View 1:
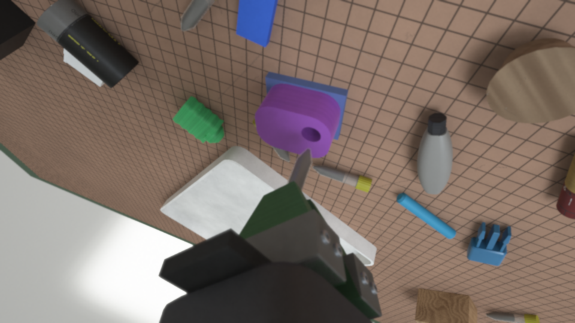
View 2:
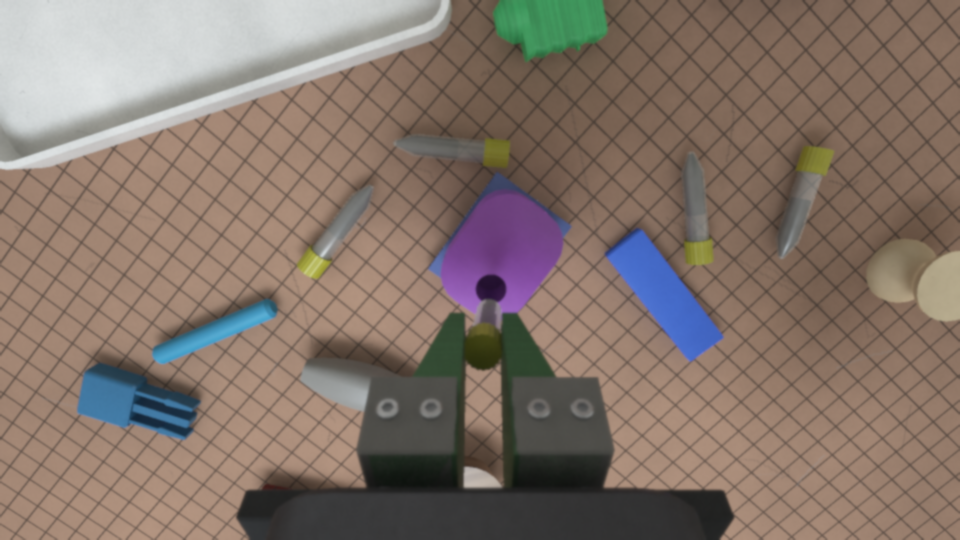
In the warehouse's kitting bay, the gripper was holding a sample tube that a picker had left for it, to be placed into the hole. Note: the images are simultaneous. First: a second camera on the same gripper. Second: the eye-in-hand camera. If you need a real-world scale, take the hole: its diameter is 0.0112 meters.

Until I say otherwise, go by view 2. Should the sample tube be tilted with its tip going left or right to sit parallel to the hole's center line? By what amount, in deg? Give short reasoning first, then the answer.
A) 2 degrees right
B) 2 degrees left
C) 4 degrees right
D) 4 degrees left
Tip at (489,304)
30 mm back along its center line: (485,335)
If it were straight, that would be at (492,337)
The difference has a component of 6.6 px left
At about 3.54 px/mm, that's 6.6 / 3.54 = 1.9 mm
Its back end leans asin(1.9 / 30) = 4° that way, so its tip points right
Final answer: D
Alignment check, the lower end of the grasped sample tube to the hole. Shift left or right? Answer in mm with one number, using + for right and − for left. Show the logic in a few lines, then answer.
Tip at (489,304), hole at (491,289)
Gap along the axis ≈ 10.5 mm
Pushed straight in, it lands at (489,295)
Its miss has a component of 2.1 px left
Scale that way ≈ 2.78 px/mm
Offset = 2.1 / 2.78 = 0.8 mm
Final answer: +0.8
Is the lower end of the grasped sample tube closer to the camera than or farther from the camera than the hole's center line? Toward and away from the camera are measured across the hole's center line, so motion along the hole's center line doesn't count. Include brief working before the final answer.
View 2: tip at (489,304), hole at (491,289)
View 1: tip at (309,148), hole at (310,134)
Let g be the gap along the axis, d the offset away from view 2's camera, and s the offset to the right in view 2
s ≈ -0.8 mm
In view 2 it looks 5.2 mm out along the axis: 0.27 g + 0.96 d + 0.01 s = 5.2
In view 1 it looks 7.1 mm out along the axis: 0.76 g - 0.51 d - 0.39 s = 7.1
Solving: g = 10.6 mm, d = 2.5 mm
Final answer: Farther
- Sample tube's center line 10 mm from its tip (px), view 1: (303,164)
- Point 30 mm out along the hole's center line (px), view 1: (291,177)
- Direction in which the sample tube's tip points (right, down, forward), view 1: [0.33, -0.79, 0.51]
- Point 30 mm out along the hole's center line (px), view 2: (493,316)
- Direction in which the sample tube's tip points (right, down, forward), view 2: [0.06, -0.22, 0.97]
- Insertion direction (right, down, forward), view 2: [0.00, -0.24, 0.97]
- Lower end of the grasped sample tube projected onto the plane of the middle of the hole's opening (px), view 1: (315,134)
